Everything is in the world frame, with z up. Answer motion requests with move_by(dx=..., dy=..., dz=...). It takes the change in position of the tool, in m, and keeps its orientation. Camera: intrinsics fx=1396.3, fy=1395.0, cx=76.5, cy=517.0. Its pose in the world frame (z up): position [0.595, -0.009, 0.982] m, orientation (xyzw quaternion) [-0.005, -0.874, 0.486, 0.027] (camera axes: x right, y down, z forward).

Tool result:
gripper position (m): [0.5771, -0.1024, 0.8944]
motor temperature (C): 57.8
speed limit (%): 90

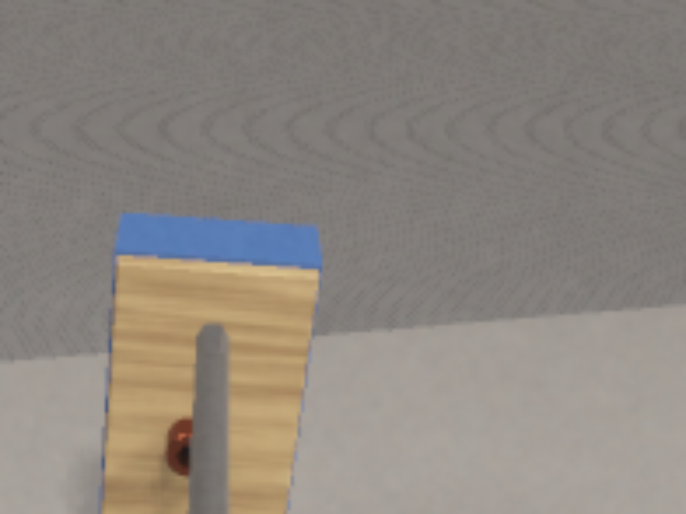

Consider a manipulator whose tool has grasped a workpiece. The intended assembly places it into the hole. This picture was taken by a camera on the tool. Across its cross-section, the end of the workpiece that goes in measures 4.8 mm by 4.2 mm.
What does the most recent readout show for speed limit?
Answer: 90%
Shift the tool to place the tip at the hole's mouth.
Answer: move_by(dx=-0.0020, dy=-0.0237, dz=-0.0342)
